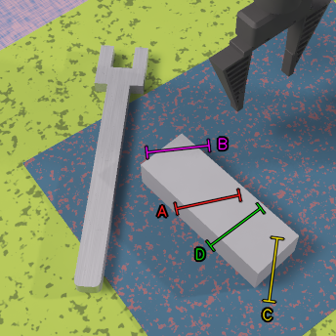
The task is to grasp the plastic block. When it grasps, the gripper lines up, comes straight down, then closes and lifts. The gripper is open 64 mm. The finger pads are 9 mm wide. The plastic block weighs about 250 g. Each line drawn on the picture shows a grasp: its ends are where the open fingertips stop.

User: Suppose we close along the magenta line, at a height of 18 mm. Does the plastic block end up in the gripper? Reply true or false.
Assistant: false
